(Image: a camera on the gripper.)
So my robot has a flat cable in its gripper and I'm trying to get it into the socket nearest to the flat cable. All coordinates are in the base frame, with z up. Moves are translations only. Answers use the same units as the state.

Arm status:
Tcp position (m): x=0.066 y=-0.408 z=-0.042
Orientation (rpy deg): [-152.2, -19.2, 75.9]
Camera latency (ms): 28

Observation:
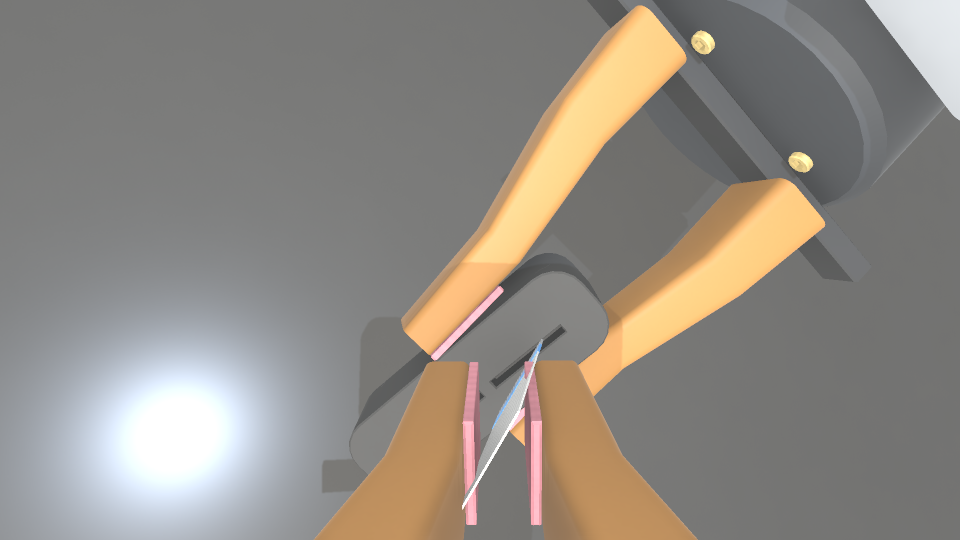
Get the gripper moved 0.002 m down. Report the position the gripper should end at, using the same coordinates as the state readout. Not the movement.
x=0.066 y=-0.408 z=-0.044
